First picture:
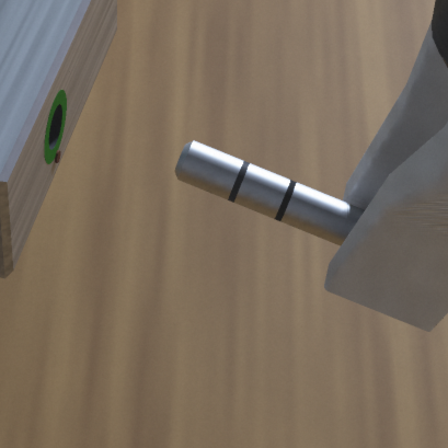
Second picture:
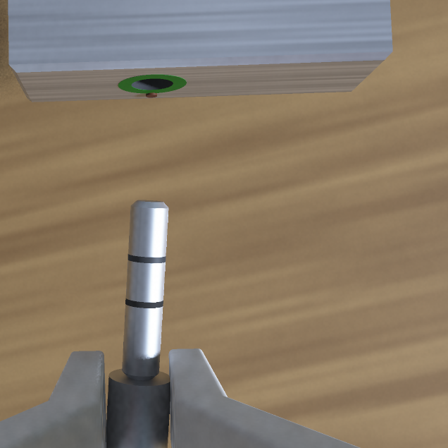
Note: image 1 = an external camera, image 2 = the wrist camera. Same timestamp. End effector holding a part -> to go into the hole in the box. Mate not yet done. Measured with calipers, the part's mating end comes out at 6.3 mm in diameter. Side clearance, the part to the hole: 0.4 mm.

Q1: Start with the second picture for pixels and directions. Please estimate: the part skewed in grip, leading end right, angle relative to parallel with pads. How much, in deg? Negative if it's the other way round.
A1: 5
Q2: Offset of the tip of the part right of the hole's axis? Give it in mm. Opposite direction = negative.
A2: -0.9
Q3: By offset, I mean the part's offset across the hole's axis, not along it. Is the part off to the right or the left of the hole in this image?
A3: The left
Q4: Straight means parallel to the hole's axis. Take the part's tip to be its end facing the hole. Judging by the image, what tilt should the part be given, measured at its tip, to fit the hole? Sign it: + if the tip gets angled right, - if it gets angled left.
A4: -5°
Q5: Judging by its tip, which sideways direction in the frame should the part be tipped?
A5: Left
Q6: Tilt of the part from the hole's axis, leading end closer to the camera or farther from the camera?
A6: closer
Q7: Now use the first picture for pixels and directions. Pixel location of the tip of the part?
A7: [180, 157]
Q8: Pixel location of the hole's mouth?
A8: [55, 126]
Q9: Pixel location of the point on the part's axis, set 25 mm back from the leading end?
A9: [335, 220]
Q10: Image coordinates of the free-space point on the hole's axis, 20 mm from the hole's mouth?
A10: [183, 152]
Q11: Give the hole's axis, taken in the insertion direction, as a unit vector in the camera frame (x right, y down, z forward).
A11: [-0.97, -0.20, 0.13]
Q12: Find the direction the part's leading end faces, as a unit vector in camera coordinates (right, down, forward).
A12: [-0.92, -0.38, 0.04]
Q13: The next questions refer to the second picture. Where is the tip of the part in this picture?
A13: [149, 201]
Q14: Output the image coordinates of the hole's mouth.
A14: [152, 84]
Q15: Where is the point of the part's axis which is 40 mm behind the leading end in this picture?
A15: [137, 433]
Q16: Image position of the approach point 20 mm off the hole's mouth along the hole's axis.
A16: [155, 202]
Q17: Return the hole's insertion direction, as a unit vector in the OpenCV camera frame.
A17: [-0.02, -1.00, 0.08]
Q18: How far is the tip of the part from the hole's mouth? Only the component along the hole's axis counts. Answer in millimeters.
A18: 19.8 mm
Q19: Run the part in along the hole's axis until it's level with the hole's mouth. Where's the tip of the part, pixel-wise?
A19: [146, 84]
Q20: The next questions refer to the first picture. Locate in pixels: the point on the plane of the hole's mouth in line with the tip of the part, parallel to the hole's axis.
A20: [53, 132]
